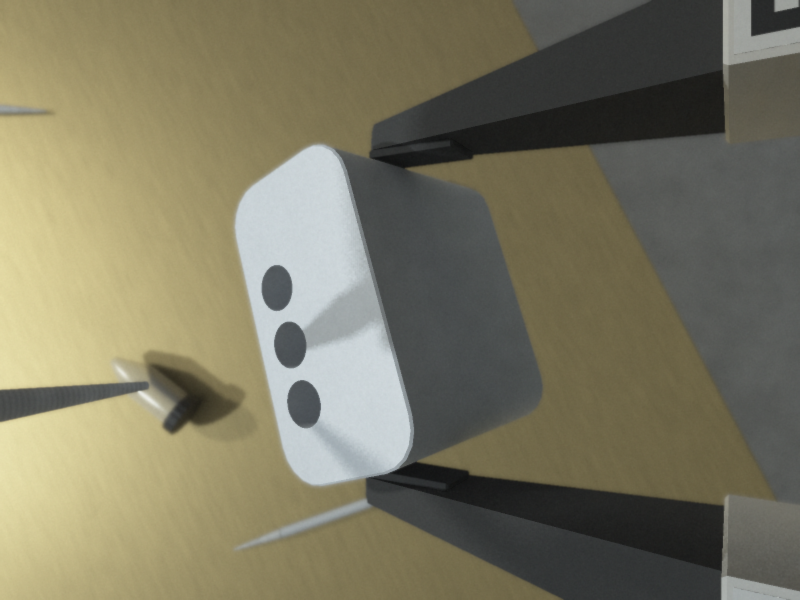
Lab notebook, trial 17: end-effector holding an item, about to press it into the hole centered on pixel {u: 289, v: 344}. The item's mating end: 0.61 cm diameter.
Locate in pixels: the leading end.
[147, 385]

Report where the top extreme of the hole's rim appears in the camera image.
[287, 321]

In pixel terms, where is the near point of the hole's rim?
[306, 342]

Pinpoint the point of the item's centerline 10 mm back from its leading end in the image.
[71, 395]

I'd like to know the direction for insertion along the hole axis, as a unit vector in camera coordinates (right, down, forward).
[0.60, -0.01, 0.80]

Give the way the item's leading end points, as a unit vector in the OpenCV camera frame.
[0.60, -0.01, 0.80]

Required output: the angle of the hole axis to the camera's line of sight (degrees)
47.9

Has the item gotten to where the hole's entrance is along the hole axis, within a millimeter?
No

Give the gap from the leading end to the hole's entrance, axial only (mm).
19

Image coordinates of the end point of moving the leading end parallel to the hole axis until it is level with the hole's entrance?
[255, 370]

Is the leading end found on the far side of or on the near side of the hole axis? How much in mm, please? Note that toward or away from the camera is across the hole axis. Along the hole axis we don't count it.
9 mm to the far side

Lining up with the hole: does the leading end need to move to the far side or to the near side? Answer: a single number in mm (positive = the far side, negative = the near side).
-9

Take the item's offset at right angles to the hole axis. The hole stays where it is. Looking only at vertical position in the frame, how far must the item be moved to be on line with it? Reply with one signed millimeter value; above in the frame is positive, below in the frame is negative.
+3 mm

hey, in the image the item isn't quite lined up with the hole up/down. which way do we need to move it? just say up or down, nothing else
up
